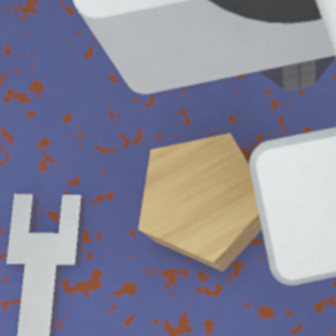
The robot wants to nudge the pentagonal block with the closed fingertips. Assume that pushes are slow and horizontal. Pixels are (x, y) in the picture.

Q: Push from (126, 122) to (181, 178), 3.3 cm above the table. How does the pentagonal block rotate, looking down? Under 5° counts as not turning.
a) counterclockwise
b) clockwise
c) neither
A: c
